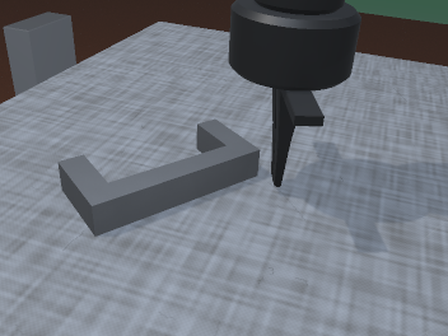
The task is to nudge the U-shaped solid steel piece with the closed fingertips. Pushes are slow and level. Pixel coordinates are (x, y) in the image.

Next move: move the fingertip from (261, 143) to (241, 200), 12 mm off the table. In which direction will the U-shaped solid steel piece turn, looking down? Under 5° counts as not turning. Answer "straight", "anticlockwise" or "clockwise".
clockwise
